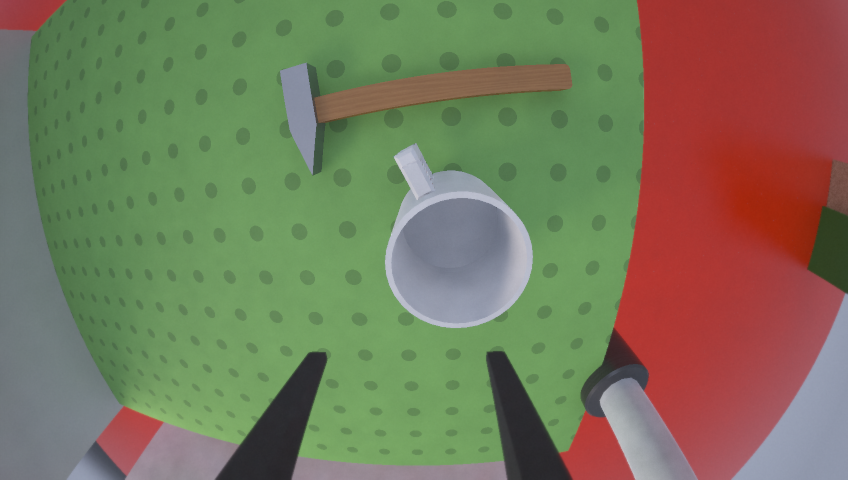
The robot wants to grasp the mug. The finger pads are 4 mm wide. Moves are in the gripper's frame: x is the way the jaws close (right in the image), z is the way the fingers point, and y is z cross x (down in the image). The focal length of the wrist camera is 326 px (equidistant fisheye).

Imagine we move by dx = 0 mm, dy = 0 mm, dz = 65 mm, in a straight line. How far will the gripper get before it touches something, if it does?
All the way

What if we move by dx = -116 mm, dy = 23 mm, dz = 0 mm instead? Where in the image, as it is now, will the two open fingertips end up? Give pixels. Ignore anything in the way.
[142, 363] and [218, 382]

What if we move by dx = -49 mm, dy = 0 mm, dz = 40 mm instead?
[257, 299] and [365, 301]

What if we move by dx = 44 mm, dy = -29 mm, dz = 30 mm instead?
[445, 249] and [579, 245]

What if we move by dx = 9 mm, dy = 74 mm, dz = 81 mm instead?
[389, 363] and [473, 361]

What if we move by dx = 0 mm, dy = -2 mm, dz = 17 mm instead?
[336, 324] and [480, 322]

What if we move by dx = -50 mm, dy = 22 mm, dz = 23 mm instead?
[254, 352] and [364, 360]

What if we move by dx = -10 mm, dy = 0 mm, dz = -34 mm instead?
[267, 421] and [464, 433]

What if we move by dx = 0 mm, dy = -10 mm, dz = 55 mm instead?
[353, 268] and [469, 266]
